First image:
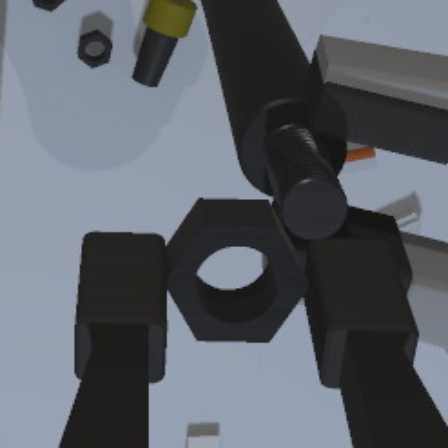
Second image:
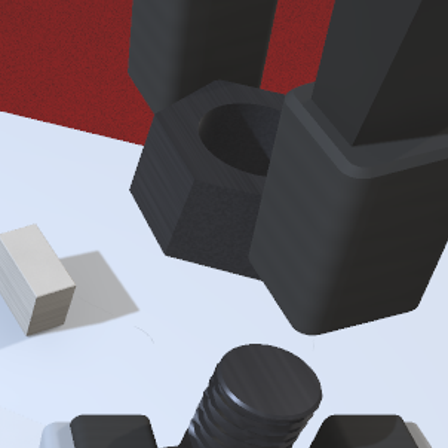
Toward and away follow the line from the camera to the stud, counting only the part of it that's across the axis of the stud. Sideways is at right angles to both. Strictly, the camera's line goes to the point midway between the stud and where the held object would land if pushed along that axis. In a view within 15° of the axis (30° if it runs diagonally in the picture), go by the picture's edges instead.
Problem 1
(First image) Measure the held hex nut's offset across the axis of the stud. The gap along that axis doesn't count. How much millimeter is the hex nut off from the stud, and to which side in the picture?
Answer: 13 mm to the left

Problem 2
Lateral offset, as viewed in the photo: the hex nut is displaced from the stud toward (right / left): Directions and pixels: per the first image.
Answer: Left

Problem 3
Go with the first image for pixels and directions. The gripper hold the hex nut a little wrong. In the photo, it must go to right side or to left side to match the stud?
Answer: Right side
